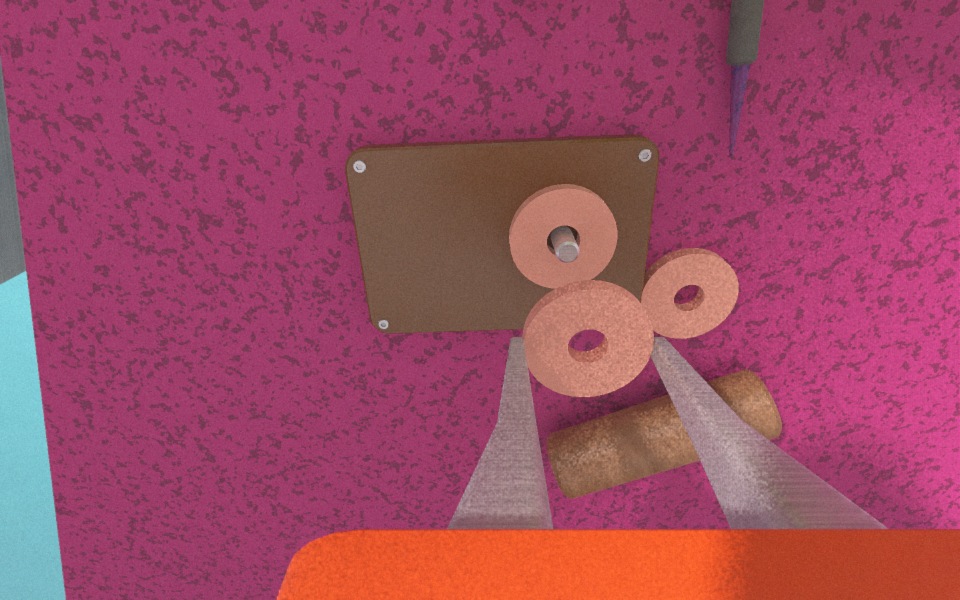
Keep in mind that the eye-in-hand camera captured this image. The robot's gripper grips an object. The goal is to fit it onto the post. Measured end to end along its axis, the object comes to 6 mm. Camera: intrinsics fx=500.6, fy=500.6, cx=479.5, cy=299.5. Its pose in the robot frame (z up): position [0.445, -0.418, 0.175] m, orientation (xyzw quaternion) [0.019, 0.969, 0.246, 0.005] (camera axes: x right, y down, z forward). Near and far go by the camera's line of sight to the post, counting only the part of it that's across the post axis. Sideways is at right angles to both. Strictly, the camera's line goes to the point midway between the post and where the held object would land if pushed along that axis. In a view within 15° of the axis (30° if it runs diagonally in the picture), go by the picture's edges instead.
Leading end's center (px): (584, 335)
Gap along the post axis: 25.5 mm

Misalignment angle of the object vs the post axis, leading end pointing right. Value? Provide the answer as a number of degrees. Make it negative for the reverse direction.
1

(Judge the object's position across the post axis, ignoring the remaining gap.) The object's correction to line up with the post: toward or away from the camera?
Toward

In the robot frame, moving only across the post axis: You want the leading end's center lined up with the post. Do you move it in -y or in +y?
-y
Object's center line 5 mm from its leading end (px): (587, 344)
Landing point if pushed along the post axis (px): (571, 294)

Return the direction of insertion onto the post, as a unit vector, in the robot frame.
[0.00, 0.00, -1.00]

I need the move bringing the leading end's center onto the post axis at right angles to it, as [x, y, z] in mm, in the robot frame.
[1.7, -15.5, 0.0]
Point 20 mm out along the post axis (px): (578, 280)

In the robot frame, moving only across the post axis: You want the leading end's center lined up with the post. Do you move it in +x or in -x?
+x
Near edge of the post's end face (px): (565, 245)
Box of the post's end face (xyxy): [558, 244, 577, 261]
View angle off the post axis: 25°
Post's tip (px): (568, 253)
